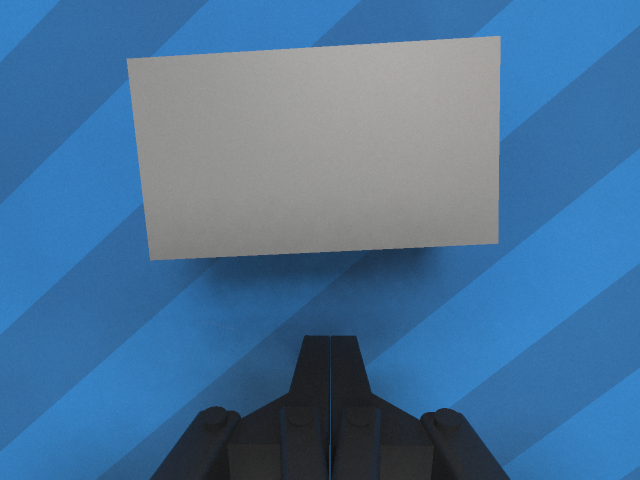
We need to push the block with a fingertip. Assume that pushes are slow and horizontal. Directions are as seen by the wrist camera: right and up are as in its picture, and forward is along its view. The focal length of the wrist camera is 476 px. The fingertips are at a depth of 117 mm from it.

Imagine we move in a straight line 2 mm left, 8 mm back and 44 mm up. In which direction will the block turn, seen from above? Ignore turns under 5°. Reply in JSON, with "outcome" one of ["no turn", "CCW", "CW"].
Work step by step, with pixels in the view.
The push goes from (330, 375) to (323, 192).
In the view, it goes mostly up.
The center of mass is at (319, 154).
The push's line passes through the center of mass.
Pushing up, through the center of mass, slides it with almost no turn.
Answer: {"outcome": "no turn"}

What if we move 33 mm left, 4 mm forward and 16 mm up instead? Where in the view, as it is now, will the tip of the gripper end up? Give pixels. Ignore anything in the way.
(197, 307)

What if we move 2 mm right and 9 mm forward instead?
(335, 365)
